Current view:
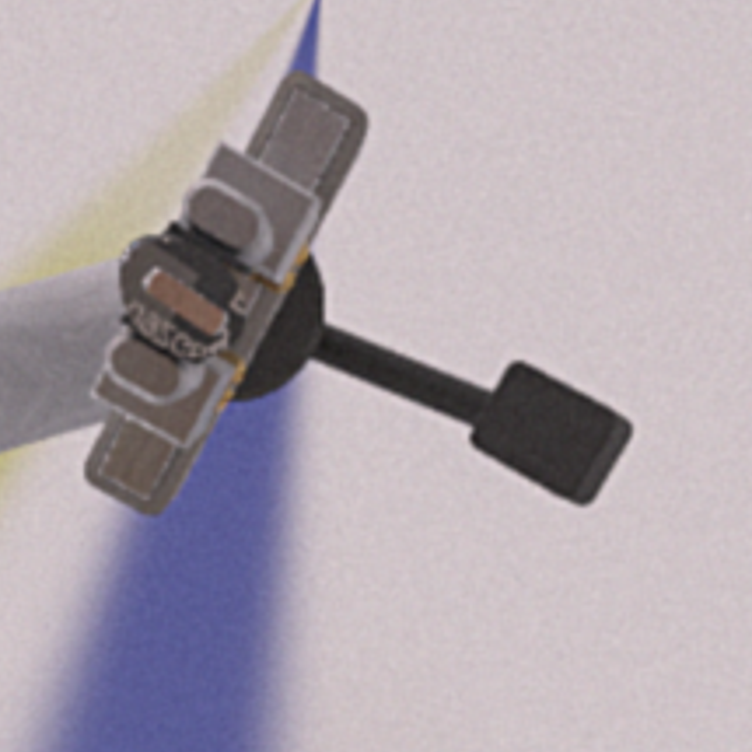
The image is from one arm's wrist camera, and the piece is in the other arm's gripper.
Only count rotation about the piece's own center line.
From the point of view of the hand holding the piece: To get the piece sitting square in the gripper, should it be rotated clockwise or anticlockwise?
Clockwise
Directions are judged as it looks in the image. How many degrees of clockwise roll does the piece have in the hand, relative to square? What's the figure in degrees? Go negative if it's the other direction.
4
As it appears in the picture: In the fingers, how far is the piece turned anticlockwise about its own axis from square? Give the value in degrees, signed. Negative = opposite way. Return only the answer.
-4
